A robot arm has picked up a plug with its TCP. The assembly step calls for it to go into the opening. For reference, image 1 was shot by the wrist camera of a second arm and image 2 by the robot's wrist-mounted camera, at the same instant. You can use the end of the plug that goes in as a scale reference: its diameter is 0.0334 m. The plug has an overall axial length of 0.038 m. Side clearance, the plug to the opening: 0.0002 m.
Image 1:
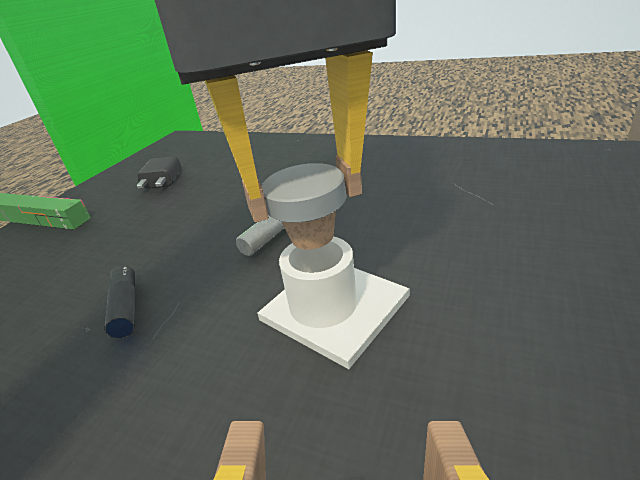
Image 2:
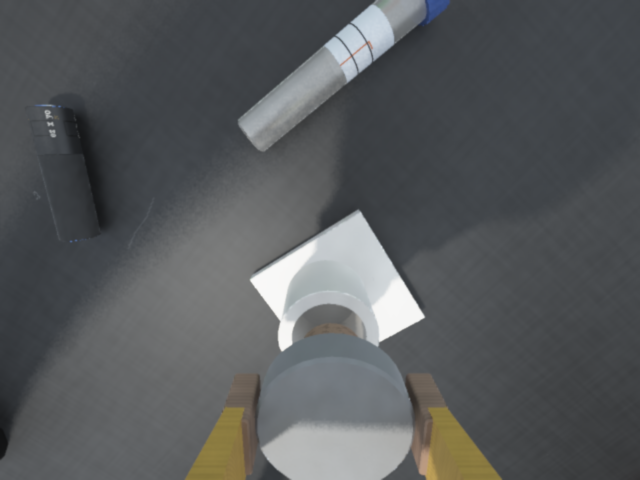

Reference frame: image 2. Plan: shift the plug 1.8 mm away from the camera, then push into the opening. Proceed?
Yes. It's already straight, so go ahead.

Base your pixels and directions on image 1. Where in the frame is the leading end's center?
x=312, y=237

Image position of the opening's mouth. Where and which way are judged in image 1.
x=315, y=255

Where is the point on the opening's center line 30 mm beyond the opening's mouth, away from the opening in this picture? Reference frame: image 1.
x=309, y=213

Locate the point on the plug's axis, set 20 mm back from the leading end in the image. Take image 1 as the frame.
x=307, y=208

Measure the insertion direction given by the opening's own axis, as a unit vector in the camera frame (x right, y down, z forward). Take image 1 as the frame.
[0.12, 0.82, 0.56]

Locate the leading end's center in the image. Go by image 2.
x=331, y=351

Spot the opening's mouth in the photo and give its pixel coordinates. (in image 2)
x=329, y=337

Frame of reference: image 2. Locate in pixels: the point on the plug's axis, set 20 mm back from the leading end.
x=332, y=386

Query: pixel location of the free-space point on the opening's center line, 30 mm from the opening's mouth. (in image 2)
x=332, y=386

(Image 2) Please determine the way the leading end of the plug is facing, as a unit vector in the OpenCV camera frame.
[0.03, -0.23, 0.97]

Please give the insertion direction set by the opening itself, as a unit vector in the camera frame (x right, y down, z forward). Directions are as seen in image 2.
[0.01, -0.26, 0.97]

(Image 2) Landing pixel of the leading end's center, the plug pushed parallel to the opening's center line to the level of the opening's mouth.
x=329, y=334

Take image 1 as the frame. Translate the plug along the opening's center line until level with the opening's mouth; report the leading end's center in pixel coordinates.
x=315, y=253

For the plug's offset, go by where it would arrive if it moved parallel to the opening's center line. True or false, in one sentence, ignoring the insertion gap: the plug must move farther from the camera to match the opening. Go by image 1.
False, it must not move farther from the camera.
